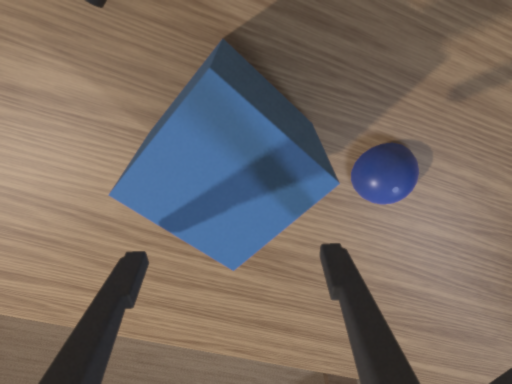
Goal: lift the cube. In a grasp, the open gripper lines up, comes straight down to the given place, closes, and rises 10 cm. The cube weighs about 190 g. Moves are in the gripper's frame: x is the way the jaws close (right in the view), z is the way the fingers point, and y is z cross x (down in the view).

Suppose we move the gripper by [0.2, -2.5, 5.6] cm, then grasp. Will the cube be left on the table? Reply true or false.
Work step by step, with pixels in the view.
Open fingertips: [172, 133] and [306, 128]
Their height above the table: 1.4 cm
Way in: a finger hits the cube at [126, 177].
Answer: true
